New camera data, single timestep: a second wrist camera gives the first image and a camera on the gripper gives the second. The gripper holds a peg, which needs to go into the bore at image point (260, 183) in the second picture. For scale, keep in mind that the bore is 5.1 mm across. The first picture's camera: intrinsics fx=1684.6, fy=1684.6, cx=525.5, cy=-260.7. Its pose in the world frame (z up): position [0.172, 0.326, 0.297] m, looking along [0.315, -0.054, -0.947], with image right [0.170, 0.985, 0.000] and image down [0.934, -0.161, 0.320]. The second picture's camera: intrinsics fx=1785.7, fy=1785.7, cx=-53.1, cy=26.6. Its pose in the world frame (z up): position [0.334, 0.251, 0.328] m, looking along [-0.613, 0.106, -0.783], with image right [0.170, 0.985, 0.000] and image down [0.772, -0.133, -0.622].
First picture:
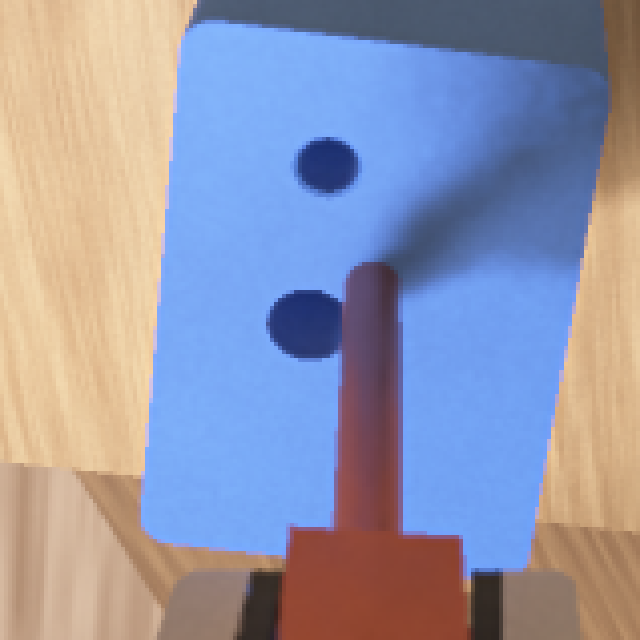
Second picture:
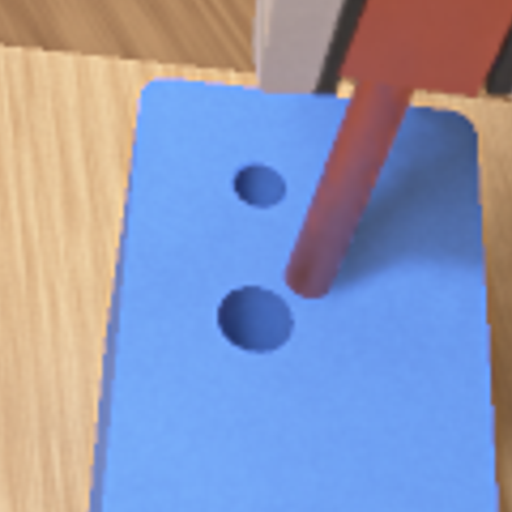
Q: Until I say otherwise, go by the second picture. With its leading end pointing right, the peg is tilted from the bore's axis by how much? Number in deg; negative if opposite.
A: -3.0
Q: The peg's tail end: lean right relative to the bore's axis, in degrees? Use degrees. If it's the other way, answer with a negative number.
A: 3.0
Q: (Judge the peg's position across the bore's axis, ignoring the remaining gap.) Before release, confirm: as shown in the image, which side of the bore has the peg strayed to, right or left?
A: Right
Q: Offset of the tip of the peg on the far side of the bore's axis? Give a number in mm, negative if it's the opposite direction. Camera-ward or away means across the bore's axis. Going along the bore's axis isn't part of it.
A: -9
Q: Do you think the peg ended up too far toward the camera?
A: Yes
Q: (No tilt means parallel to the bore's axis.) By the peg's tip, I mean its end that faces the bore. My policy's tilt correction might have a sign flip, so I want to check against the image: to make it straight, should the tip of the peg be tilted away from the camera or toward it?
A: The tip should be tilted away from the camera.
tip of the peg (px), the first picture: [372, 286]
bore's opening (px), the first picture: [328, 167]
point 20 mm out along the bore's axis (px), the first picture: [295, 331]
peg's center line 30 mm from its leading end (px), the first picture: [367, 553]
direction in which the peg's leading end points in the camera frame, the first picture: [-0.08, -0.26, 0.96]
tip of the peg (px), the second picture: [308, 278]
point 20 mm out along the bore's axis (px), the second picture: [291, 60]
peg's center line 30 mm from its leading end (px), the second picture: [391, 72]
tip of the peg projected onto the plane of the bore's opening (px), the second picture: [307, 280]
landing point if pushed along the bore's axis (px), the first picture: [372, 283]
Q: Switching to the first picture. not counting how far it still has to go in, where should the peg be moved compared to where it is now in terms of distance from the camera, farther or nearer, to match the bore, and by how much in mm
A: nearer, 10 mm
